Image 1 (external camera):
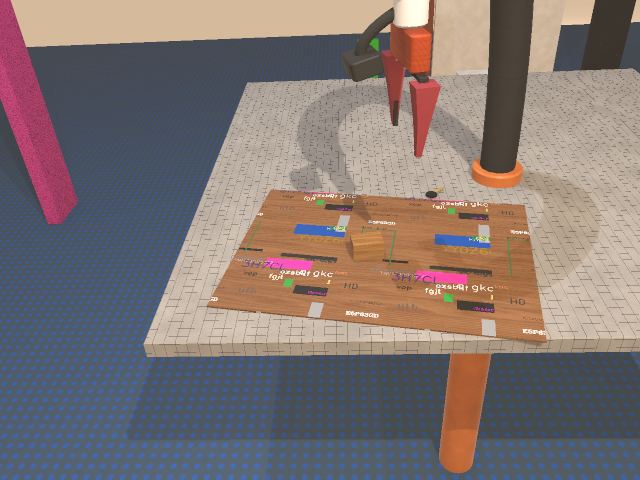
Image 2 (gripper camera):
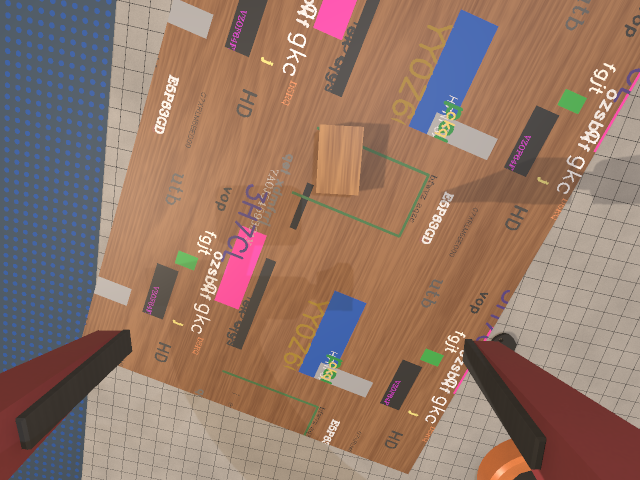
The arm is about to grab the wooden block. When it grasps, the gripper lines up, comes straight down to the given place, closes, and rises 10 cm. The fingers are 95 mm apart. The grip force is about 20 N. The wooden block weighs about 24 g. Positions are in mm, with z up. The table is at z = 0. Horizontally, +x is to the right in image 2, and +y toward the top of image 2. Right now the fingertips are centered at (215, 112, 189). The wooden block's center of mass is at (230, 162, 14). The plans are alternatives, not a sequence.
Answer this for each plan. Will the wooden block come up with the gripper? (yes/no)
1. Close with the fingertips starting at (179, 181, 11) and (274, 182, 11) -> yes
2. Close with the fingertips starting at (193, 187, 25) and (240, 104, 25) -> no
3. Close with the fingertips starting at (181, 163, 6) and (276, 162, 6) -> yes
